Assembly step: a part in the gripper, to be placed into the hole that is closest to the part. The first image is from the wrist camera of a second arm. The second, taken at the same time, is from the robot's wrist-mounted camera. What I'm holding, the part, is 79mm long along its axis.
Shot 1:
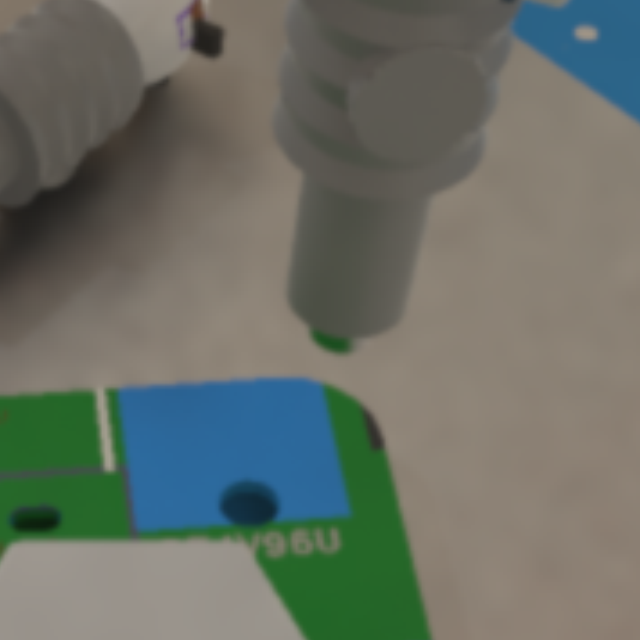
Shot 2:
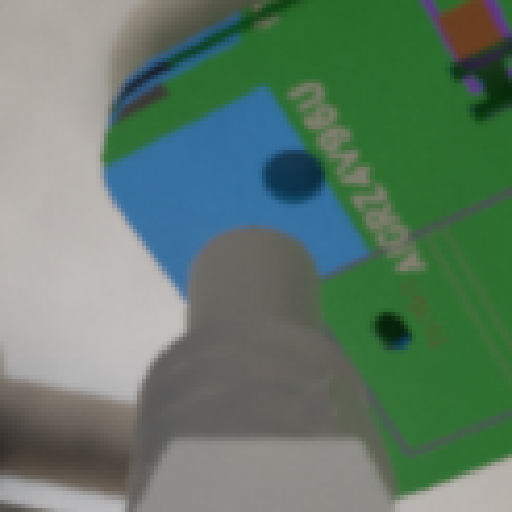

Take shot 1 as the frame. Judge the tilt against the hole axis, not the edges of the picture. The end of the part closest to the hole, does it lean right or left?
It leans left.

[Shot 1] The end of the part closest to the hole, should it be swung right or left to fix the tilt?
It should be swung right.

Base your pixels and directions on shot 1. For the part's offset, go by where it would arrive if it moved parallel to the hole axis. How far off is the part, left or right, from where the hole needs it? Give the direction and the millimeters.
8.6 mm right

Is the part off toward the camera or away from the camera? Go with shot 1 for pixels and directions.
away from the camera

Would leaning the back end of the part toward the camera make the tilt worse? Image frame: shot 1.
Yes
